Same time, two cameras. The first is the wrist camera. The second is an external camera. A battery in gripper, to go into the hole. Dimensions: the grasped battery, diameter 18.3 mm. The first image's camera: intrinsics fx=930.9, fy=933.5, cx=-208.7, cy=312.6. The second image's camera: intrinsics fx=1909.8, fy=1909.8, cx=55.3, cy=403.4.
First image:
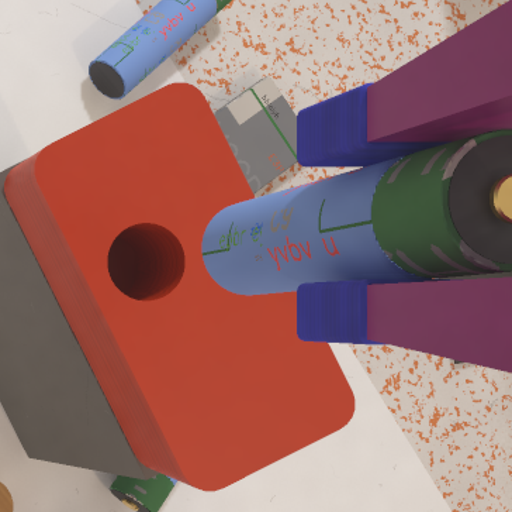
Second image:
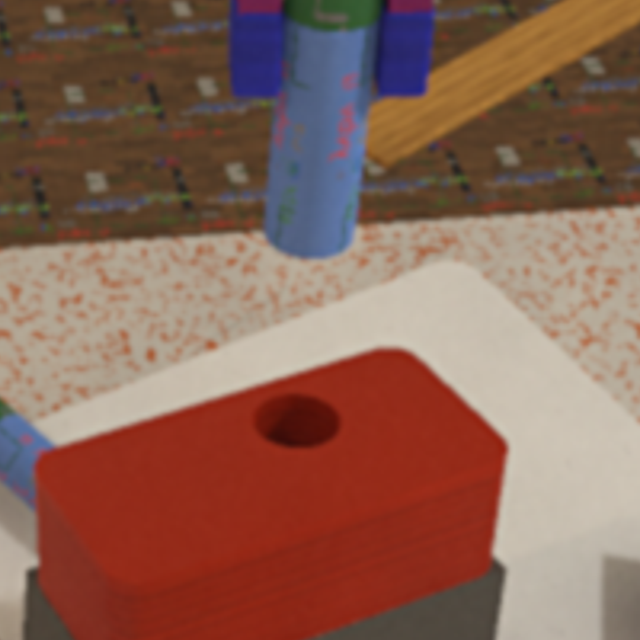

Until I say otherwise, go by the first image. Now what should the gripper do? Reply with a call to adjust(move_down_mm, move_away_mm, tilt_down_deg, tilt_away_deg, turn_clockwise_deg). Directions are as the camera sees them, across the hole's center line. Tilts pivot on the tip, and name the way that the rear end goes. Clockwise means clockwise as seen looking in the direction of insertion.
adjust(-0.3, -1.1, 1, -2, 0)
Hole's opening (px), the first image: [146, 261]
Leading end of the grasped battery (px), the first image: [246, 249]
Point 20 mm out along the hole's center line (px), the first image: [179, 257]
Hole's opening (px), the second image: [296, 420]
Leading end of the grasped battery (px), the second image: [308, 235]
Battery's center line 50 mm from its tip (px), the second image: [331, 14]
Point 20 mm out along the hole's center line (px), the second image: [301, 346]
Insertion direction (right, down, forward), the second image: [0.03, 0.79, 0.61]
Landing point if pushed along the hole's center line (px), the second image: [296, 423]
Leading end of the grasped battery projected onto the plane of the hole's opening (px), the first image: [150, 262]
